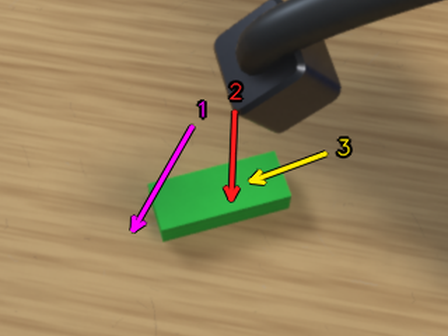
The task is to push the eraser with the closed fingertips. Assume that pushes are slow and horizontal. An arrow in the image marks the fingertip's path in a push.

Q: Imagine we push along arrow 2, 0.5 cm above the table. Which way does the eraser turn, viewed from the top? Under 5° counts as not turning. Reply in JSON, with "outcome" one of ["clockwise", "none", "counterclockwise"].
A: {"outcome": "clockwise"}

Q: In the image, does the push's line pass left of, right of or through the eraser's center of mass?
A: Right of it

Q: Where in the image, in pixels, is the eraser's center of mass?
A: [219, 196]

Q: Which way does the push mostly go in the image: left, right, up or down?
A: down
